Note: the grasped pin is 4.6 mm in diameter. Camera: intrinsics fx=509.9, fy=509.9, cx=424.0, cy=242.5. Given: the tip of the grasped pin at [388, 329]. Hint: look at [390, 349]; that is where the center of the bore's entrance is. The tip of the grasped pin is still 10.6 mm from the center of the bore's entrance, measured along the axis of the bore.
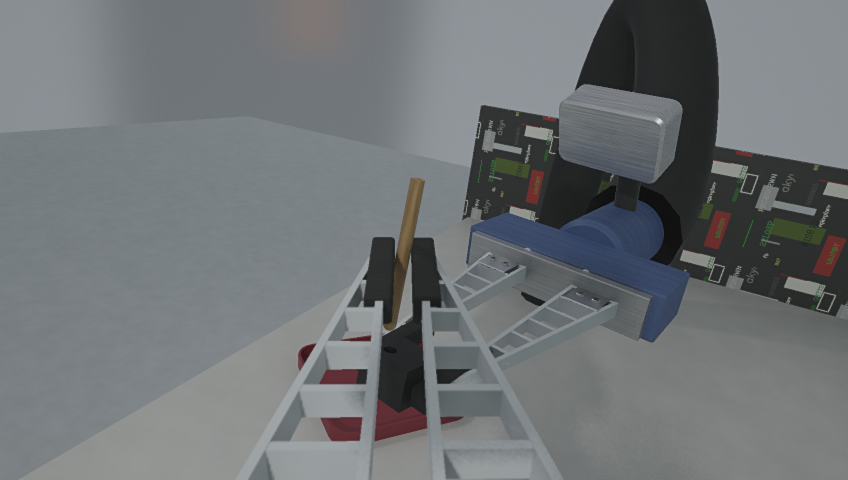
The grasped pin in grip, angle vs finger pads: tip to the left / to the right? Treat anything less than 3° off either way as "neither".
left

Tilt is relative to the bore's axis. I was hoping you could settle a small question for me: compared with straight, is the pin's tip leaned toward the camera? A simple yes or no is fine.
No

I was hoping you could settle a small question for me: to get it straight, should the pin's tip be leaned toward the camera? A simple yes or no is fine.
Yes

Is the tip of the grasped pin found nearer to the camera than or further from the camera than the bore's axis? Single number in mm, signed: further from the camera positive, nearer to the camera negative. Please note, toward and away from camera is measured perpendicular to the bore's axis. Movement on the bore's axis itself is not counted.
-6.4

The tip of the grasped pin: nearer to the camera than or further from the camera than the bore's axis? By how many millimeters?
nearer, 6.4 mm

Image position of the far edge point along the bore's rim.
[391, 346]

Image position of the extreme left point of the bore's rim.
[383, 348]

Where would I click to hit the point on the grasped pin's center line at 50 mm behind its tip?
[416, 187]

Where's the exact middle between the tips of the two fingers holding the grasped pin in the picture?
[403, 248]

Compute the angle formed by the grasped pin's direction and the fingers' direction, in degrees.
95°

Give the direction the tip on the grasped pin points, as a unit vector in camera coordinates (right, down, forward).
[-0.19, 0.93, 0.30]

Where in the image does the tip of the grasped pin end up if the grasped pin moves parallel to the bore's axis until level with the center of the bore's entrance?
[383, 357]

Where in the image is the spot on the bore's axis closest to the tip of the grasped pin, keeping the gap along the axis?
[395, 322]
